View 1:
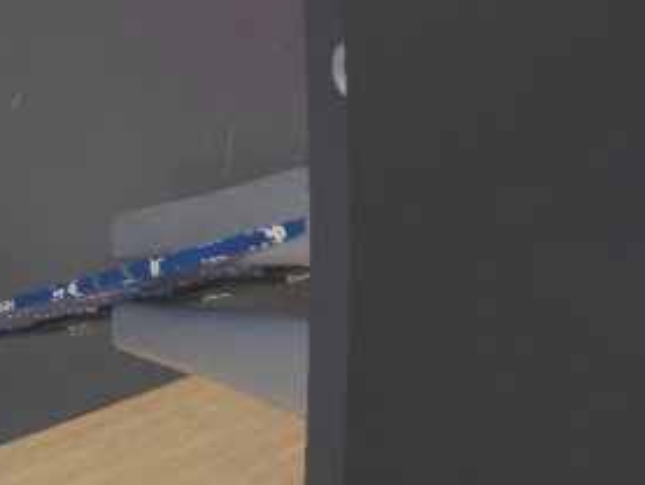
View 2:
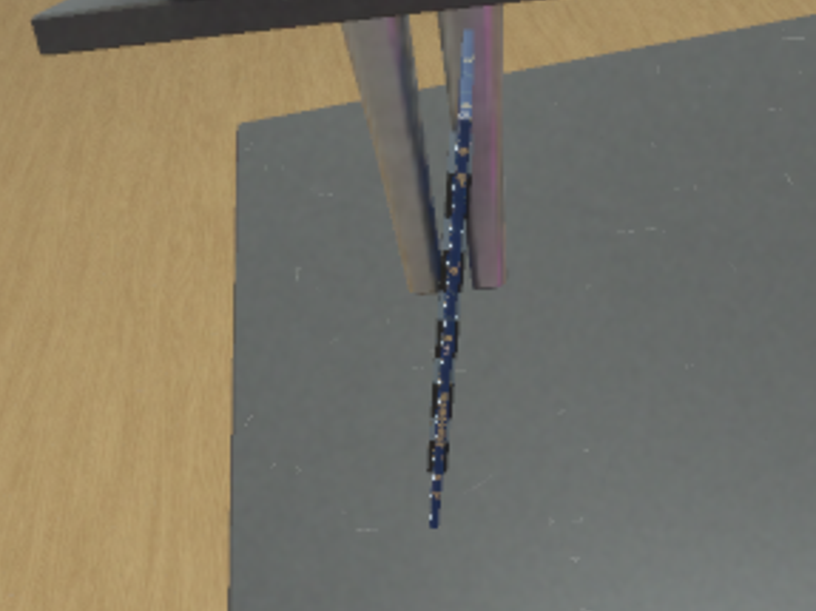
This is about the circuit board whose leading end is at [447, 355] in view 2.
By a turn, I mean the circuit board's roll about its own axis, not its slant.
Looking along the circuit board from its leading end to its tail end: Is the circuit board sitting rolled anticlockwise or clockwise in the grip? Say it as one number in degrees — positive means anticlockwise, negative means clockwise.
-11.3
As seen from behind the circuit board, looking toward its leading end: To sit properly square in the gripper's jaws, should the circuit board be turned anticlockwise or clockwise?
Clockwise
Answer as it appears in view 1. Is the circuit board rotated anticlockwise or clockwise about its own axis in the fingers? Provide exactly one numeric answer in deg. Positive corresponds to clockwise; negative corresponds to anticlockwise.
-11.3
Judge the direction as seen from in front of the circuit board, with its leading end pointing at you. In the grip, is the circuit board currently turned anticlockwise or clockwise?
Clockwise
